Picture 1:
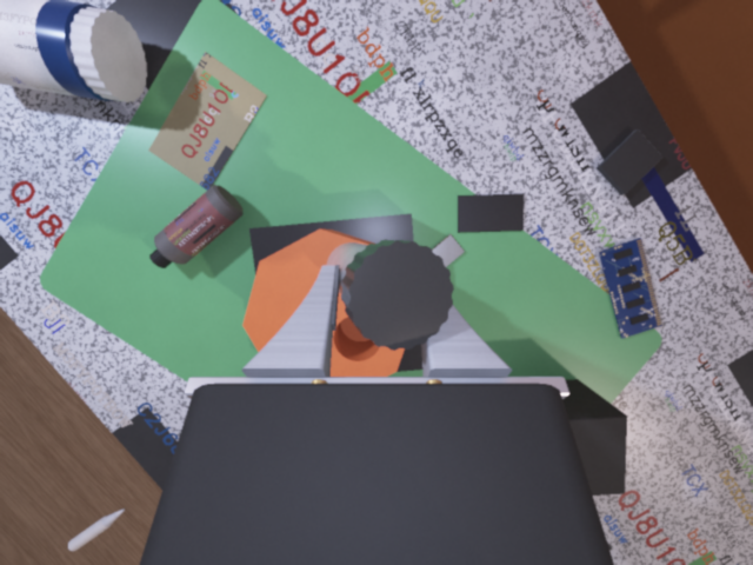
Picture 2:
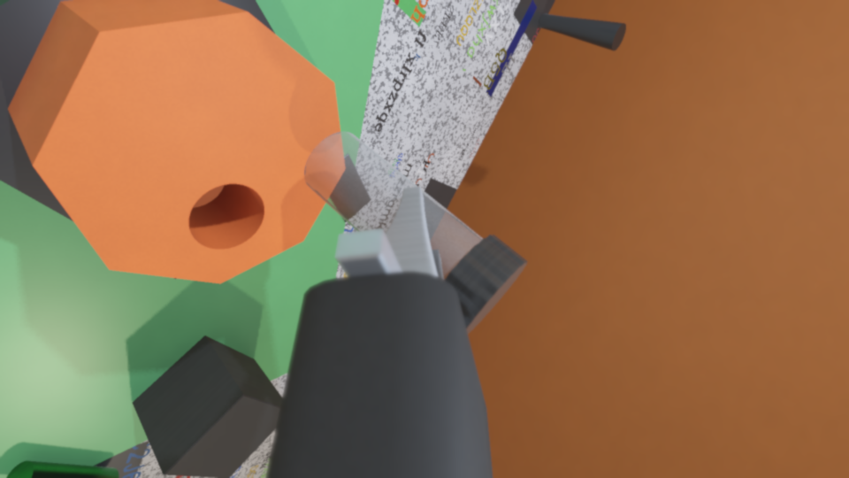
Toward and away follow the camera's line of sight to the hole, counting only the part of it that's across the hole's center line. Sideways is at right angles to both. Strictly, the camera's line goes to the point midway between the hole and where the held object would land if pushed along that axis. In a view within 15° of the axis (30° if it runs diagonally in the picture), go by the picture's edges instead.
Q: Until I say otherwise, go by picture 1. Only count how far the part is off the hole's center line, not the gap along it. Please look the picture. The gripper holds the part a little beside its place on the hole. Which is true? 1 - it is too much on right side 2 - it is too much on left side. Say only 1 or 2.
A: 2
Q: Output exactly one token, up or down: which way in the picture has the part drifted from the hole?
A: up
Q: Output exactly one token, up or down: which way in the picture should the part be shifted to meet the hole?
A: down
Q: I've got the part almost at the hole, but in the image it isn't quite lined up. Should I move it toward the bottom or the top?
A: bottom
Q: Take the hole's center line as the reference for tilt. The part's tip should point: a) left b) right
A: b
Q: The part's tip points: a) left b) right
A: a
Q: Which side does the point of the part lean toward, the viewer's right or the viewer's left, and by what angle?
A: The viewer's left, 15°
